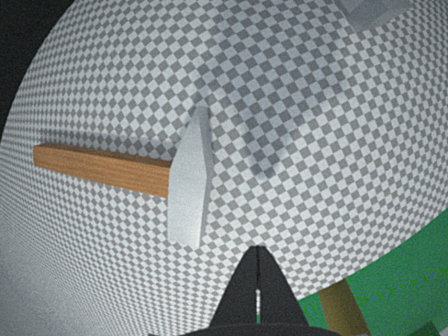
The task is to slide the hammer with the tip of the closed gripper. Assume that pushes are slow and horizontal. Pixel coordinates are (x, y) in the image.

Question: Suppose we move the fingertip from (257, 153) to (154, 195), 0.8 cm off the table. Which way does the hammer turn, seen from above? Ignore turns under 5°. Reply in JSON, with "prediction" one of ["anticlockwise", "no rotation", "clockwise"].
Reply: {"prediction": "no rotation"}
